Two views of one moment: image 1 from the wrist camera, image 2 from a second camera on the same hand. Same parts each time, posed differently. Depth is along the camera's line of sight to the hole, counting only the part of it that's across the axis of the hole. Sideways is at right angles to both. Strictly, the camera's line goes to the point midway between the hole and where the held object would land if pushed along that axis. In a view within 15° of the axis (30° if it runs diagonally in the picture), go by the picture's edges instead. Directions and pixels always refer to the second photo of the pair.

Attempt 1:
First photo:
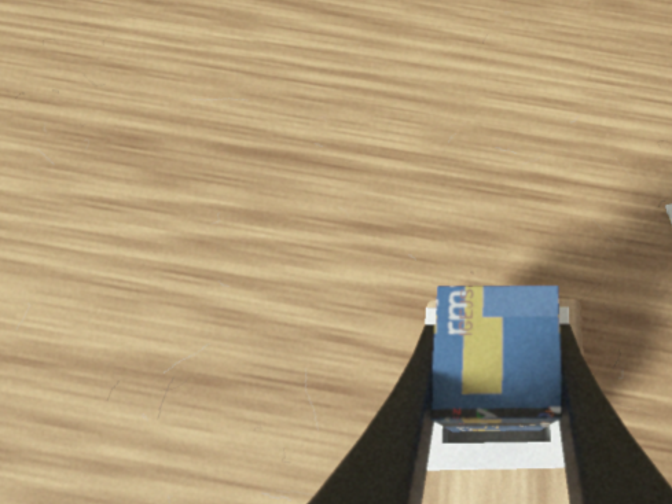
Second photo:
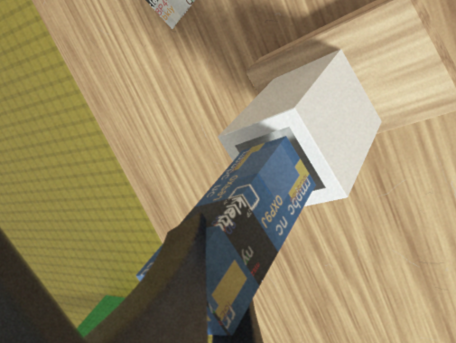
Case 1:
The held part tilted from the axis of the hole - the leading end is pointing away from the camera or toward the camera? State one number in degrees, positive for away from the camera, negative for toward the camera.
0
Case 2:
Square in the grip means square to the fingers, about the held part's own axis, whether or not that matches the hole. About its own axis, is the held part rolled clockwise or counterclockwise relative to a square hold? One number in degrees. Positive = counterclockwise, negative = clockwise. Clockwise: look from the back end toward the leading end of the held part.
0
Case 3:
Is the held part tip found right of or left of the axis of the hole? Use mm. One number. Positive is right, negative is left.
0
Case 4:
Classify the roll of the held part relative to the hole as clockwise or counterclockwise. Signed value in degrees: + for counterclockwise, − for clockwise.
0
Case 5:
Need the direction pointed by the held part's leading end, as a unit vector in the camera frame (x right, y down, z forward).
[0.47, -0.44, 0.77]

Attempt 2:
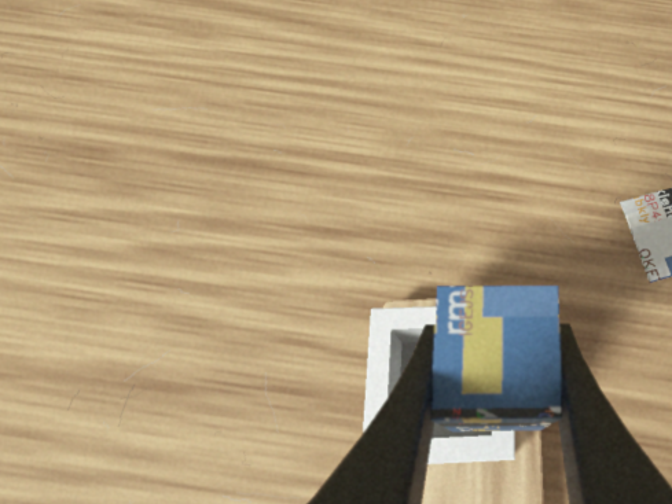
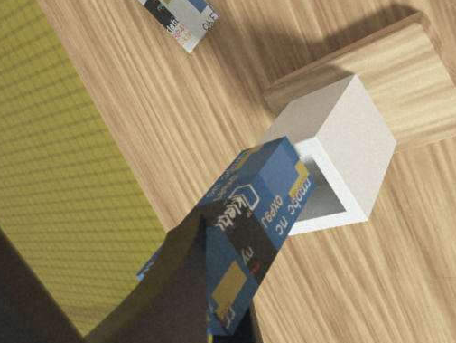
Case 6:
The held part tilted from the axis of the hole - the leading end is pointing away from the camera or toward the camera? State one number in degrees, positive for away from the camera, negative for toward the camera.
0
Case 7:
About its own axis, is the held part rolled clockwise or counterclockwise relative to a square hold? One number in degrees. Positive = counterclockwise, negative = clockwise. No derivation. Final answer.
0
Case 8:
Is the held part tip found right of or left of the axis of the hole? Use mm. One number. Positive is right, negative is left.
-13
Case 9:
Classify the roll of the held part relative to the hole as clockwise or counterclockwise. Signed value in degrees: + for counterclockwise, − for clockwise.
-2
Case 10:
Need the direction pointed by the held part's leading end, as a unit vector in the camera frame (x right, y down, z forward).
[0.47, -0.44, 0.77]

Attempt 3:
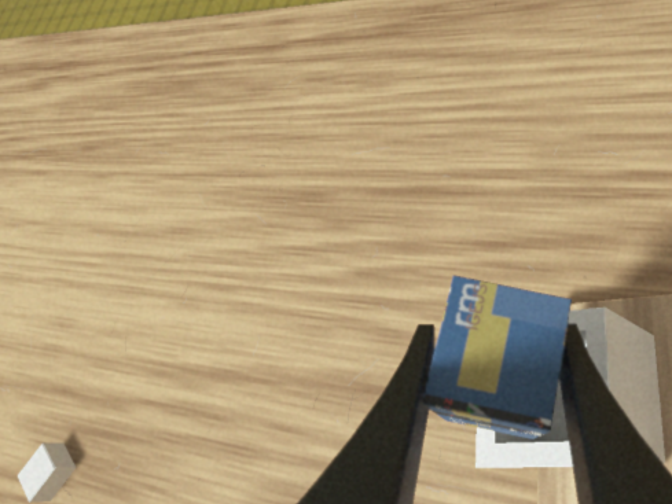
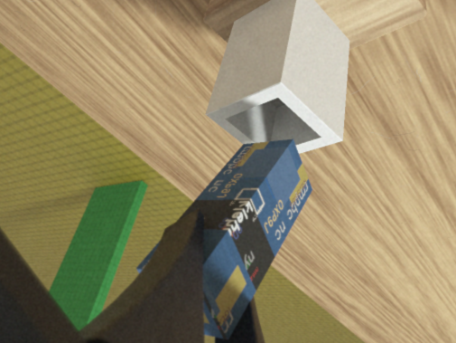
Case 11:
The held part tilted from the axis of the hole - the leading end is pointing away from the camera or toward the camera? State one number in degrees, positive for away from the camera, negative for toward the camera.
19
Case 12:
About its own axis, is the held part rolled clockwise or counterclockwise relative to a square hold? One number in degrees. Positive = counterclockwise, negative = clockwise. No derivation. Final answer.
-12
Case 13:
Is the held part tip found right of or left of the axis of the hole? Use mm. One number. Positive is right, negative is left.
5
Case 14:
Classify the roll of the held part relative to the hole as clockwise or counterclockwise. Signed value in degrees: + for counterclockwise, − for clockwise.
-12
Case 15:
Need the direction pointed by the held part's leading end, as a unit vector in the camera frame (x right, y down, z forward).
[0.47, -0.44, 0.77]

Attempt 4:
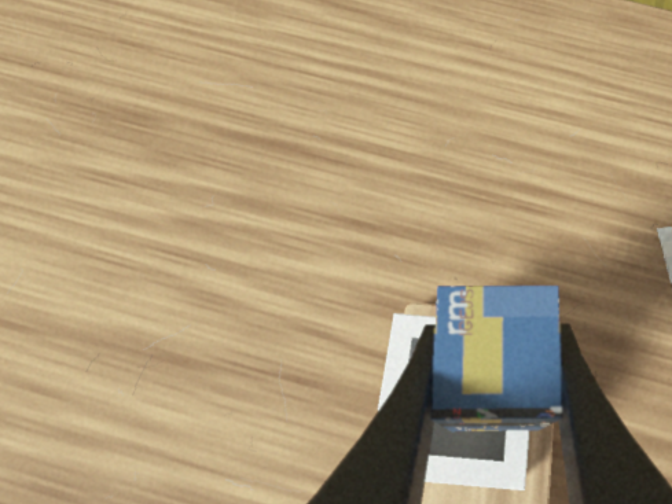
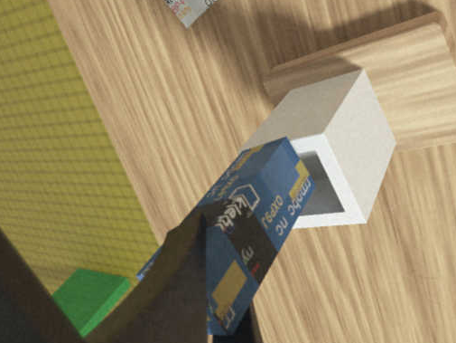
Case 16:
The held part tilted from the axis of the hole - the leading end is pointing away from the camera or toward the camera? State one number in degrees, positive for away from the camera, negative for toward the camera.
0
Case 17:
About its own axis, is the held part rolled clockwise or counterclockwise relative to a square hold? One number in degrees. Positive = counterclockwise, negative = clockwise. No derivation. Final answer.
0
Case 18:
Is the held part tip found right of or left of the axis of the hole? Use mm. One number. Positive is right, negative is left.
-11
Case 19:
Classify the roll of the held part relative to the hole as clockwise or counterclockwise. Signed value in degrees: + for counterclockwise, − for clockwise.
5
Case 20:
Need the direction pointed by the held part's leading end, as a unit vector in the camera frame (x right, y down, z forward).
[0.47, -0.43, 0.77]
